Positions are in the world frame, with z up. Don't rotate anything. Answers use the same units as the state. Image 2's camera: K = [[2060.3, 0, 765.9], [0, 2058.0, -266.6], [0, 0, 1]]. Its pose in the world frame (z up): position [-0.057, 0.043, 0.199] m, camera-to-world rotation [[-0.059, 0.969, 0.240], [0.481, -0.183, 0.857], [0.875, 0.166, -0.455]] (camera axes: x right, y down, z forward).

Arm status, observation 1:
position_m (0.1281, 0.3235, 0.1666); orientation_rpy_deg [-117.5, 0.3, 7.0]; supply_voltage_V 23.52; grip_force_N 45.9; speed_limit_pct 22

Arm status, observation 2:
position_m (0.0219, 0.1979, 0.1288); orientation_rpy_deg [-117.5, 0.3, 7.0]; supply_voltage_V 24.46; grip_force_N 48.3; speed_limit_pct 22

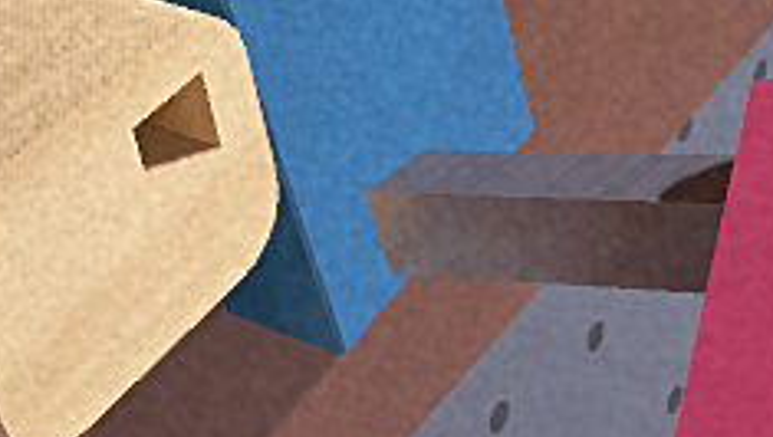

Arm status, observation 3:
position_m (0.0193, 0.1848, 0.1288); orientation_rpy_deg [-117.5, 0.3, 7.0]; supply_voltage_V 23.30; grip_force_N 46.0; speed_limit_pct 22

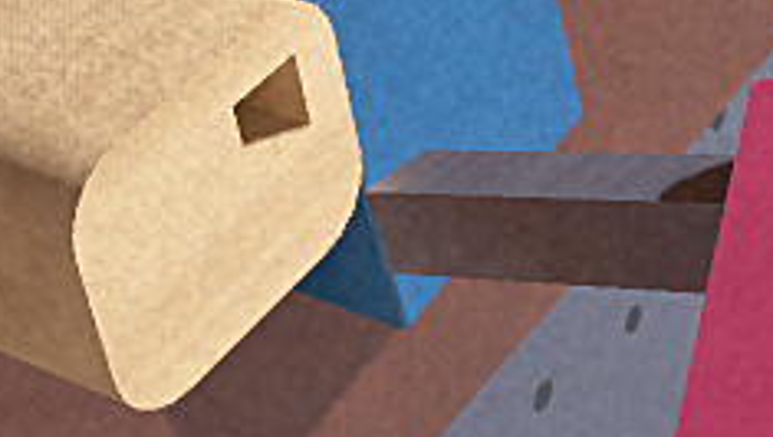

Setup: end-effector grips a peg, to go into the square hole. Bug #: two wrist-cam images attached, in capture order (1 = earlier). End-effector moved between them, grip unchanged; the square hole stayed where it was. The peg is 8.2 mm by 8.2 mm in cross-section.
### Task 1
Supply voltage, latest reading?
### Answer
23.30 V
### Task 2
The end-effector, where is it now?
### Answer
(0.0193, 0.1848, 0.1288)
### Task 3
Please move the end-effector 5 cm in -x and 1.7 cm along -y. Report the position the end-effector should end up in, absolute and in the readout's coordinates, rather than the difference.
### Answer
(-0.0307, 0.1678, 0.1288)
